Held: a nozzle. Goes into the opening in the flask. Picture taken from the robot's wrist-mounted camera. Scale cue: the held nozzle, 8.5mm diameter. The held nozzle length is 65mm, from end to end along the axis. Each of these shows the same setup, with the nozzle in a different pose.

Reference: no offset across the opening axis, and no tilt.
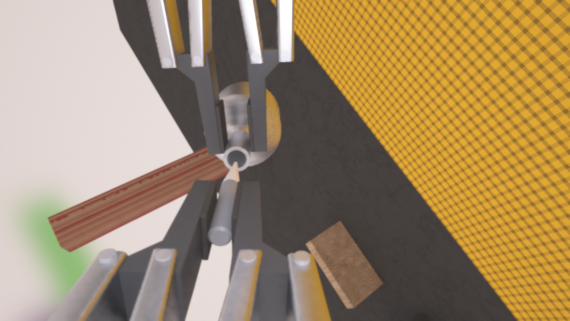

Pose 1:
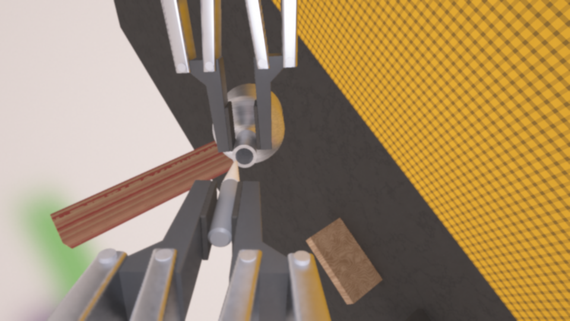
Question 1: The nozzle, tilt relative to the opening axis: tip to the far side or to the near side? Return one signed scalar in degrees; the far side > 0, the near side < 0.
-1
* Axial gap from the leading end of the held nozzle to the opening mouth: 20.9 mm

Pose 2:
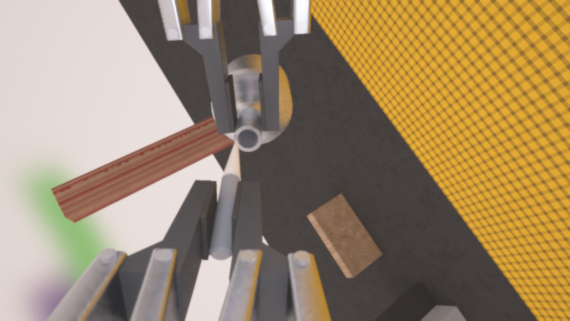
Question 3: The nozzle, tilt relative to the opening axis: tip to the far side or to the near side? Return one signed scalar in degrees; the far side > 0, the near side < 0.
-15
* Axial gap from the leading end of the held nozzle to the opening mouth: 2.5 mm
